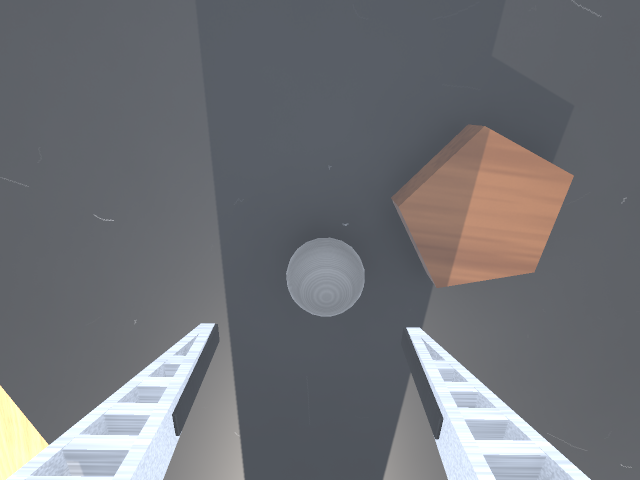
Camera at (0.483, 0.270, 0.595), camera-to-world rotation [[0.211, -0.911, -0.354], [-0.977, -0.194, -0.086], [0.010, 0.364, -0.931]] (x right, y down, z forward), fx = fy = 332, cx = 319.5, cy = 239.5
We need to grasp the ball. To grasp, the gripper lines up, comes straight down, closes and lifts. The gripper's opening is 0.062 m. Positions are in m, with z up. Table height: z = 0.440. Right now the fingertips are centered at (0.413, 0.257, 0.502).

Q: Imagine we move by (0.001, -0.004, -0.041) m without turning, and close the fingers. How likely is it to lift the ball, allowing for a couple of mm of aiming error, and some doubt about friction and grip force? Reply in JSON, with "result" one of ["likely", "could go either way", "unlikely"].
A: {"result": "likely"}

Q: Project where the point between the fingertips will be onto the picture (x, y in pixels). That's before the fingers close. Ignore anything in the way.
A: (321, 278)

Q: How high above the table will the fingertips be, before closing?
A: 0.021 m

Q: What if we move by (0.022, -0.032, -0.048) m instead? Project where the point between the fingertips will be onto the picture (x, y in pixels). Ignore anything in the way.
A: (391, 241)

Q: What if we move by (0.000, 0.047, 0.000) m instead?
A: (169, 309)

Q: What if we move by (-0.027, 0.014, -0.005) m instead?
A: (261, 376)

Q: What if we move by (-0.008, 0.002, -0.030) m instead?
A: (304, 305)

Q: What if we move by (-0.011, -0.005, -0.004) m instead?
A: (318, 353)

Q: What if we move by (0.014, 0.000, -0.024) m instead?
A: (319, 266)

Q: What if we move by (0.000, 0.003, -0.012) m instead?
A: (303, 313)
